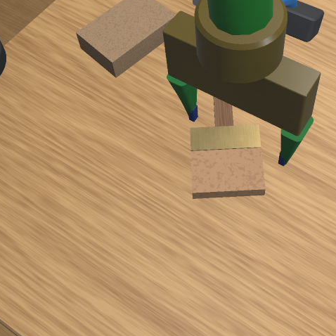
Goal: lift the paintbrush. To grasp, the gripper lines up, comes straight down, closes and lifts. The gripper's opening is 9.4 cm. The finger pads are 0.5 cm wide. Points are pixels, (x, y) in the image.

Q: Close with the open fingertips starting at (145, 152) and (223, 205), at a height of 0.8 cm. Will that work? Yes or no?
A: No
